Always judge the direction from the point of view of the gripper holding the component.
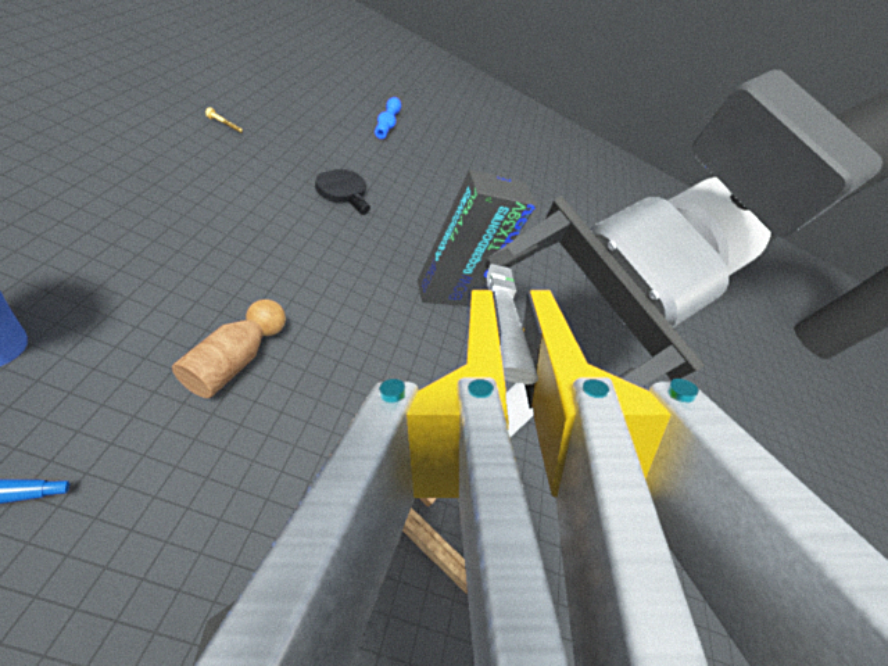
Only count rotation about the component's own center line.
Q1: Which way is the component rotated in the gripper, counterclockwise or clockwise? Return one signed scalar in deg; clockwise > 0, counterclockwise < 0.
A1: 15
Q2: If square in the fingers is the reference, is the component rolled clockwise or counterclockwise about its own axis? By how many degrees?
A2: clockwise, 15 degrees
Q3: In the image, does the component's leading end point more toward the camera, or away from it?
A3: away
